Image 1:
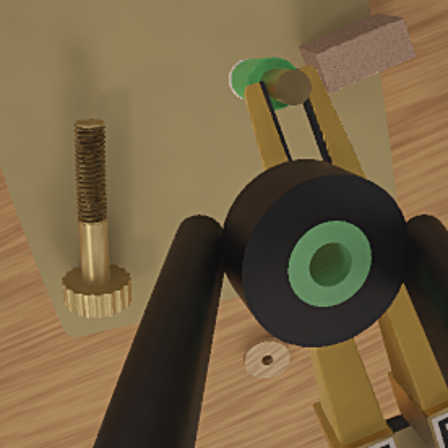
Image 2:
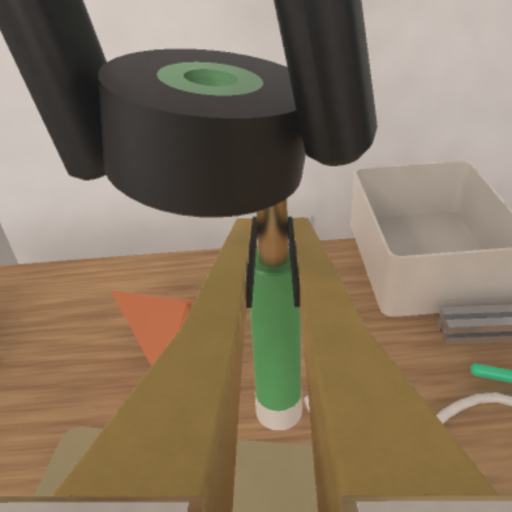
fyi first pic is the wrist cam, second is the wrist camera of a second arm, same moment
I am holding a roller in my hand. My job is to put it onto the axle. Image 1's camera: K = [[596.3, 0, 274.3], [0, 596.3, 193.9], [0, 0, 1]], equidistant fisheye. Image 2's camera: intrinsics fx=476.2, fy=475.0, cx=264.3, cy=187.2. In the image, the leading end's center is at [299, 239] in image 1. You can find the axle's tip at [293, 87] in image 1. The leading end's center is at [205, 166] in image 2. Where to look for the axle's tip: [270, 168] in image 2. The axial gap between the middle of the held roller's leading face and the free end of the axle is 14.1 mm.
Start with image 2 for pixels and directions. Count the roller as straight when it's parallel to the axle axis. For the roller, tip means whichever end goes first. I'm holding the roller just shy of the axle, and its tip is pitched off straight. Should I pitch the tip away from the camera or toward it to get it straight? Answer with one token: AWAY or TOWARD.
TOWARD

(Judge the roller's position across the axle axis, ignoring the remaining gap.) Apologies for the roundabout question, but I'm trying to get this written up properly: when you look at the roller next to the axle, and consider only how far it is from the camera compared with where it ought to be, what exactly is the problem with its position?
It's too close to the camera

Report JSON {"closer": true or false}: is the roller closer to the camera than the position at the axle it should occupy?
{"closer": true}

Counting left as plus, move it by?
-14.4 mm

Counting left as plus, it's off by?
14.4 mm
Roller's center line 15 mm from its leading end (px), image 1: [325, 260]
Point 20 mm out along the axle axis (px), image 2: [267, 93]
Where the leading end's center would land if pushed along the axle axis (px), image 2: [211, 229]
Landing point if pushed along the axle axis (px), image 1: [287, 223]

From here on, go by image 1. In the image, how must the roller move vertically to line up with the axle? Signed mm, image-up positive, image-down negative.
+33.7 mm

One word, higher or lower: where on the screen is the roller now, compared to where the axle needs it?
lower
